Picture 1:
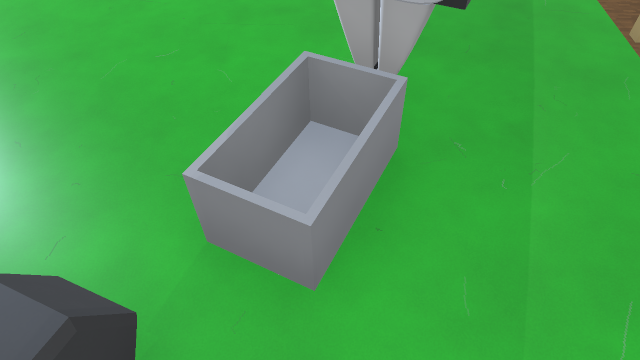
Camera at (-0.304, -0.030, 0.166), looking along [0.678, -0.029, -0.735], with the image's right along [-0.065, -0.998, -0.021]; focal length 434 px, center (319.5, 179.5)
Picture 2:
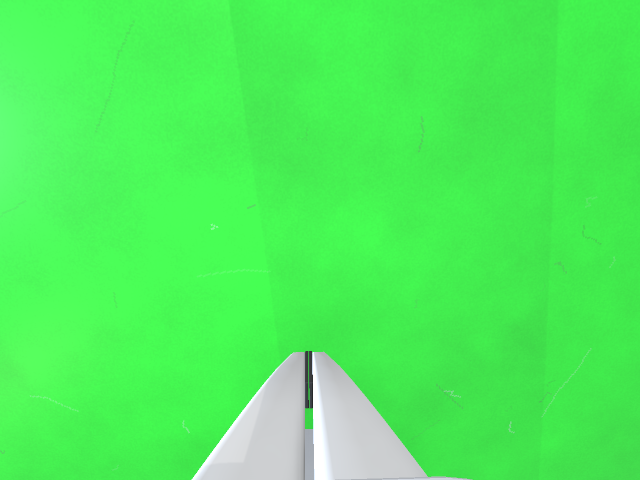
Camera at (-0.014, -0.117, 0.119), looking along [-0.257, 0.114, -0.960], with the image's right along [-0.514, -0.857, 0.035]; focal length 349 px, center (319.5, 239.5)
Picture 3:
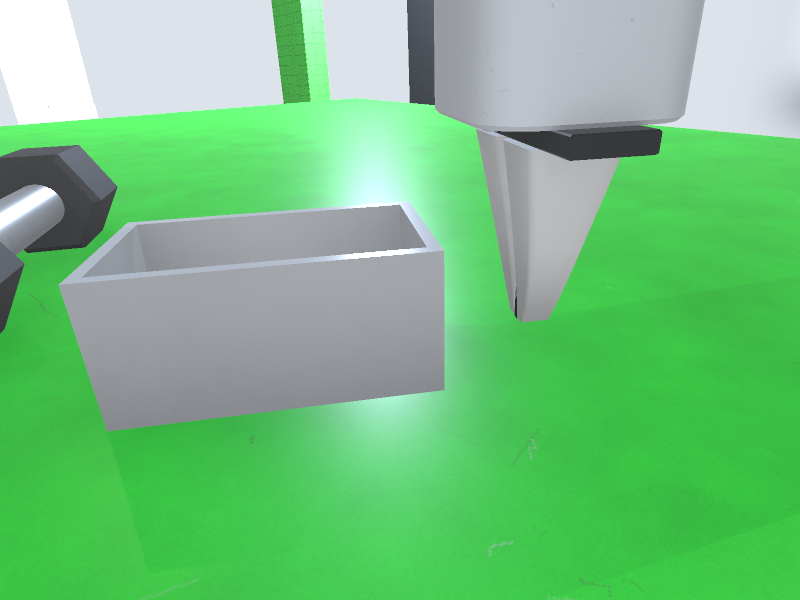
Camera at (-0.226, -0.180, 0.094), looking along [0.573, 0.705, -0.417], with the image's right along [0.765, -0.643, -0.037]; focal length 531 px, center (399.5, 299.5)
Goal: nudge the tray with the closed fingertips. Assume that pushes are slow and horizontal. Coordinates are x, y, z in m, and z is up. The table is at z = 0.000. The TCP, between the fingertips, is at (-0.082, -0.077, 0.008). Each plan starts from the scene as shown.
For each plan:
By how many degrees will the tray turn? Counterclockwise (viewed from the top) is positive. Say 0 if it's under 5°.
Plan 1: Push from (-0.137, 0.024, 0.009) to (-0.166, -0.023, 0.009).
21
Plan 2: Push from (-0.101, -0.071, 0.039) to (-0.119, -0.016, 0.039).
27
